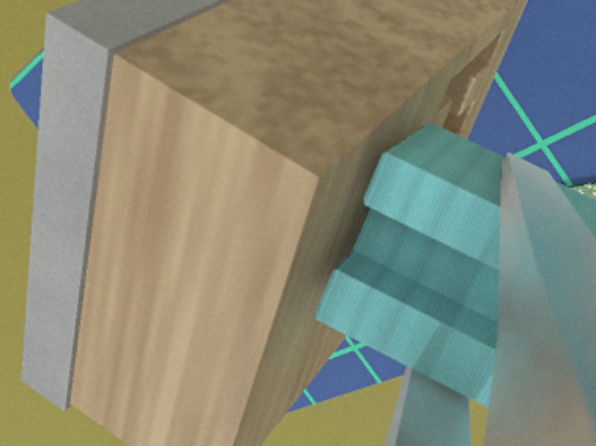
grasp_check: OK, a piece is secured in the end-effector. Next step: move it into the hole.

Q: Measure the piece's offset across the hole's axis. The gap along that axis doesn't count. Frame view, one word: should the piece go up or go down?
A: up
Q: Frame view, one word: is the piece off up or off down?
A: down
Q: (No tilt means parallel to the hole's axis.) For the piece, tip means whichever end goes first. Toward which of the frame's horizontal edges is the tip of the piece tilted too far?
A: Toward the bottom edge
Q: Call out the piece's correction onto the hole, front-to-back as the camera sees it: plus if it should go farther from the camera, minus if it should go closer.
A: +30 mm
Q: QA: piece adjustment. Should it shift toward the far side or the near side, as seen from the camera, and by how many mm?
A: Far side, 30 mm
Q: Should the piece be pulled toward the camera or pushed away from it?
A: pushed
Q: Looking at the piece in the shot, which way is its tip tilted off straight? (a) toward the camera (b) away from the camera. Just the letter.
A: a
